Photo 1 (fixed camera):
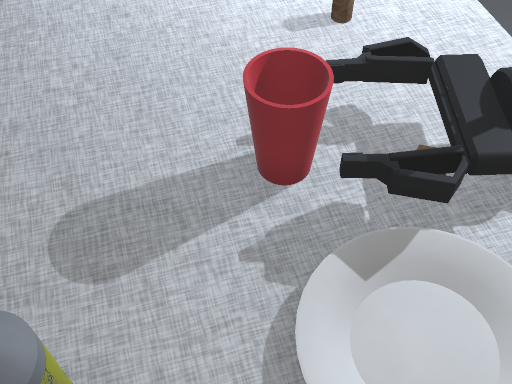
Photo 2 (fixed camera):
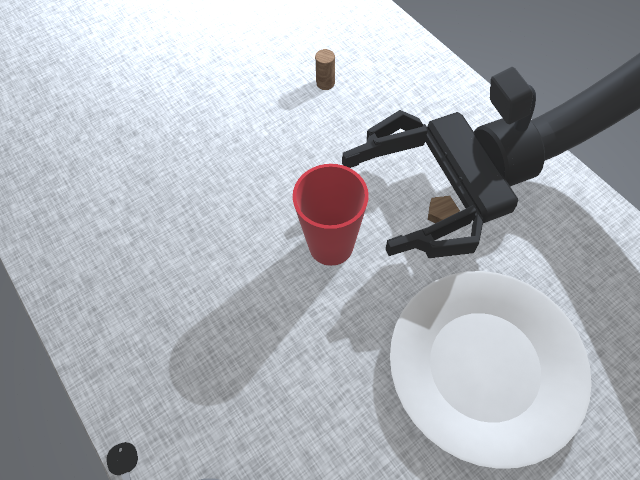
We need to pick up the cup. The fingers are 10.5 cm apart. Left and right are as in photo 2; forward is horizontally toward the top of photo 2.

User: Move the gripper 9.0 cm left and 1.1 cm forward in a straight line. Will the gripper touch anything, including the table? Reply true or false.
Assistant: true
